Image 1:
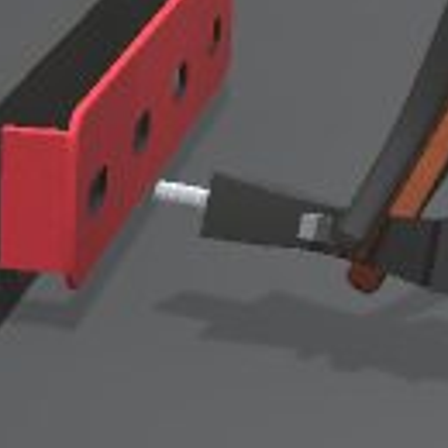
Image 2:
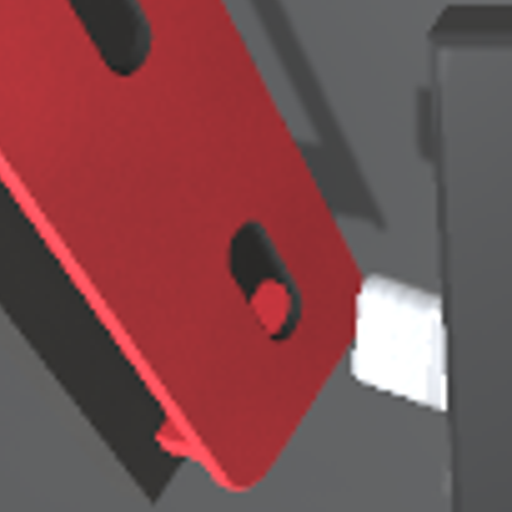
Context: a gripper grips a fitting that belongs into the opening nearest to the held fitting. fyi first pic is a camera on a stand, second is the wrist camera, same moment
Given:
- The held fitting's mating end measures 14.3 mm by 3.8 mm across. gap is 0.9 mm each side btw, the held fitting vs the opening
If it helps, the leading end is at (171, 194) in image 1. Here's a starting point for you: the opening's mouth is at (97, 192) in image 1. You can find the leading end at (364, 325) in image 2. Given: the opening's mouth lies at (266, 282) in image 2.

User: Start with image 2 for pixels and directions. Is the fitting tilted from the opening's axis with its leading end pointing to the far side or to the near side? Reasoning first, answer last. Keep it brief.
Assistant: If it were straight, the fitting would be seen about 57° from end-on
It's seen about 73° from end-on
Its back end leans 73 - 57 = 16° to the far side, so its leading end points to the near side
So: Near side

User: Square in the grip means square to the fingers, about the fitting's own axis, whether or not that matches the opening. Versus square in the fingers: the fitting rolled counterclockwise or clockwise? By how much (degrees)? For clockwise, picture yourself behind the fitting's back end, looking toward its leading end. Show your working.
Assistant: Across its leading end, its midline runs from (360, 371) to (368, 277)
Square in the fingers, that would run from (354, 378) to (374, 270)
So it's rolled about 13° counterclockwise
So: Counterclockwise, 13°

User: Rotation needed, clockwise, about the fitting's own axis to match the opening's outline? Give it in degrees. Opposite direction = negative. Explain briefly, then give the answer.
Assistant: Across its leading end, its midline runs from (360, 371) to (368, 277)
Matched to the opening, that would run from (368, 358) to (359, 290)
So it's rolled about 17° clockwise
So: -17

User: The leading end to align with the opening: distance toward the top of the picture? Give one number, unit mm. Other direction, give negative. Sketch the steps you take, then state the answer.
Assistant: Leading end at (364, 325), opening at (266, 282)
Gap along the axis ≈ 13.1 mm
Pushed straight in, it lands at (267, 304)
Its miss has a component of 21.3 px toward the bottom of the picture
Scale that way ≈ 9.13 px/mm
Offset = 21.3 / 9.13 = 2.3 mm
So: 2.3
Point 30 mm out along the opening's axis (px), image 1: (271, 206)
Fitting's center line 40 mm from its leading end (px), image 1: (389, 242)
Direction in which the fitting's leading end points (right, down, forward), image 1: [-0.87, -0.16, 0.47]
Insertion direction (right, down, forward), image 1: [-0.98, -0.06, 0.21]
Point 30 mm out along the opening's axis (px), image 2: (498, 331)
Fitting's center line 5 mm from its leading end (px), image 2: (406, 340)
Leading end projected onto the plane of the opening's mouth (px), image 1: (95, 188)
